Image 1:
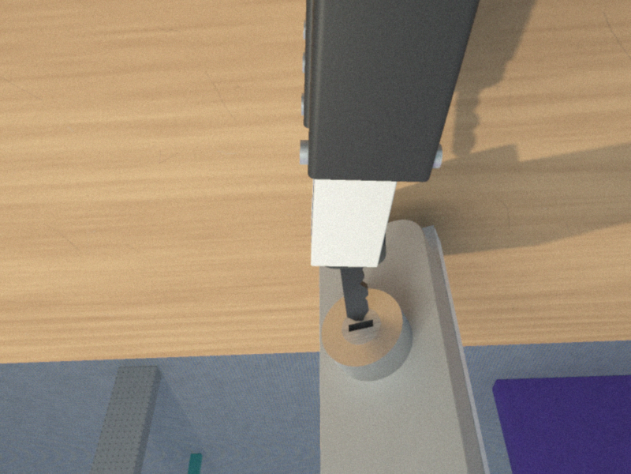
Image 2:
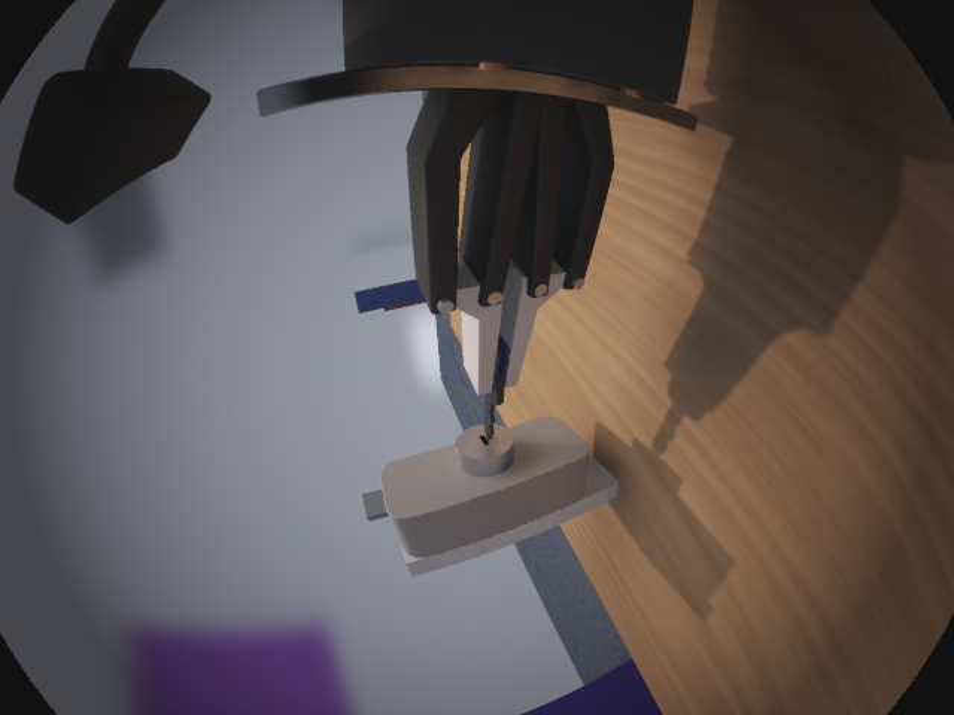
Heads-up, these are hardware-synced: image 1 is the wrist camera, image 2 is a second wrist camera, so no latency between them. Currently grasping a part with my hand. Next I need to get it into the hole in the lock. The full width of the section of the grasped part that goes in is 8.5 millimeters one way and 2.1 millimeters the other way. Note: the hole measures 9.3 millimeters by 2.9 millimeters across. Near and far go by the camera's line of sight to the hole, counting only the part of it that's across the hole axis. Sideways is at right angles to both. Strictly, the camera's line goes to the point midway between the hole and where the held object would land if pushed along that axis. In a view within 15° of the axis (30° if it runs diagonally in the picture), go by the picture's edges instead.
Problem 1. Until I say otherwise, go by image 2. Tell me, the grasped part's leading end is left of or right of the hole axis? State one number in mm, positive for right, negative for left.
2.5

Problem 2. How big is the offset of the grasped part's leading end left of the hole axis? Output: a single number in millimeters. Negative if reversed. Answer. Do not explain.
-2.5

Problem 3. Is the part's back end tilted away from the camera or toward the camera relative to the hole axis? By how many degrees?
Toward, 16°

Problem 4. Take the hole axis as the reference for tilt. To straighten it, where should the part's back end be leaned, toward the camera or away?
It should be leaned away from the camera.

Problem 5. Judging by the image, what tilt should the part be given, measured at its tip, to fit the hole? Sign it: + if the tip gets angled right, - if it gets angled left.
6°

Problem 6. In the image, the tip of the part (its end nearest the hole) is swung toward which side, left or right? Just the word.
left

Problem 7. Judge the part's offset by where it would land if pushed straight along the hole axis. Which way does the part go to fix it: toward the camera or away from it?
Toward the camera, 1.0 mm.

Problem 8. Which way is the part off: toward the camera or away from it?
Away from the camera, 1.0 mm.

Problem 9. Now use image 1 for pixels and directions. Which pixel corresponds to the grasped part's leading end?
x=359, y=318

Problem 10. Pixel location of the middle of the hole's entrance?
x=360, y=325

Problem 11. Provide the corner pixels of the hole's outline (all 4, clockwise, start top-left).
x=348, y=324, x=372, y=319, x=373, y=326, x=348, y=332

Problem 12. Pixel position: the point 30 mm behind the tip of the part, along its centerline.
x=353, y=266

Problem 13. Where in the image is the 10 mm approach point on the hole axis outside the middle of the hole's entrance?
x=350, y=311

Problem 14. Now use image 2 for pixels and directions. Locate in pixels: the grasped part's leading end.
x=488, y=437

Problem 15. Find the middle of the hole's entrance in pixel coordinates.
x=484, y=440

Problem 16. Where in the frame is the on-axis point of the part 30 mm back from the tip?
x=490, y=397

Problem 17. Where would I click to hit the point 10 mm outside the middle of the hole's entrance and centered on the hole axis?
x=482, y=424

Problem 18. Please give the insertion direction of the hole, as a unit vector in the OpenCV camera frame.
[0.12, 0.91, 0.41]

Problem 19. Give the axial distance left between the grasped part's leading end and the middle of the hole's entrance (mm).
0.5 mm

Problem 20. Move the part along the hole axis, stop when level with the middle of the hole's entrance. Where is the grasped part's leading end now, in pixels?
x=489, y=438

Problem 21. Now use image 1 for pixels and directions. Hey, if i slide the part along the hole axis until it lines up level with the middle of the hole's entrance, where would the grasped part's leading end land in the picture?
x=359, y=319
